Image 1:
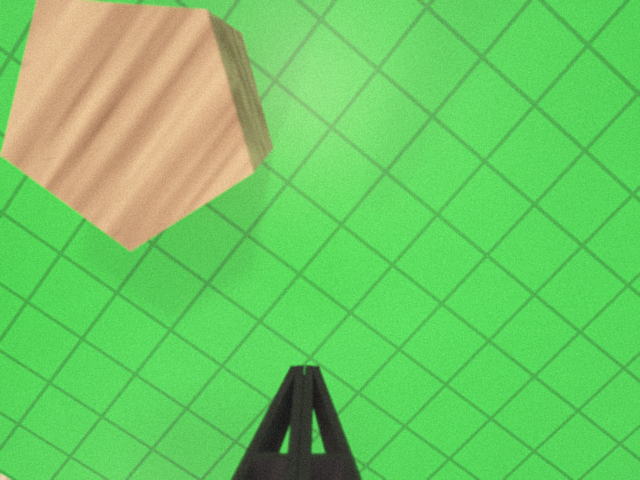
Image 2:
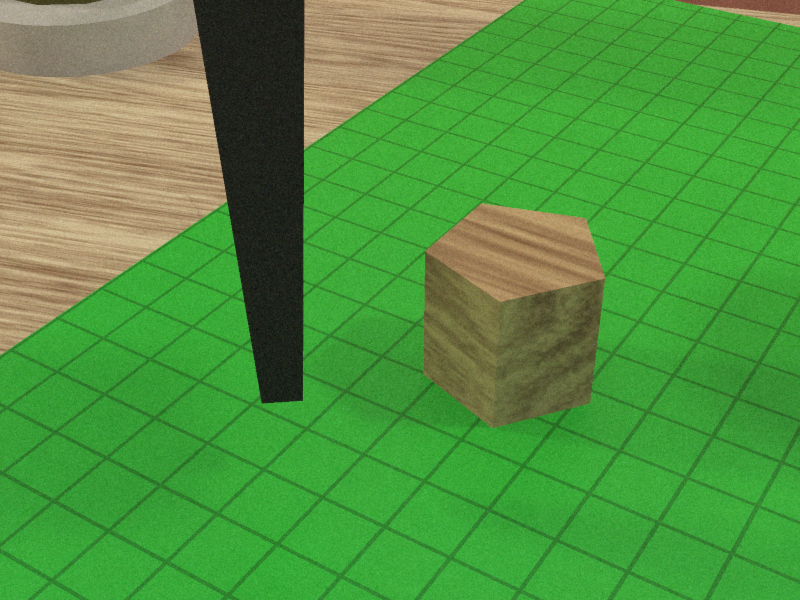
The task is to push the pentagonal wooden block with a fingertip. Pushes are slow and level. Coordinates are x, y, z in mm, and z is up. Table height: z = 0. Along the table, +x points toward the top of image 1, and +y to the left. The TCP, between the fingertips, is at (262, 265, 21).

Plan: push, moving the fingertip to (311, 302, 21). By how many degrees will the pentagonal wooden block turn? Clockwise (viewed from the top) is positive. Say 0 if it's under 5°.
45

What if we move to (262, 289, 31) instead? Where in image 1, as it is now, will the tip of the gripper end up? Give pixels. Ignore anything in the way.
(172, 413)
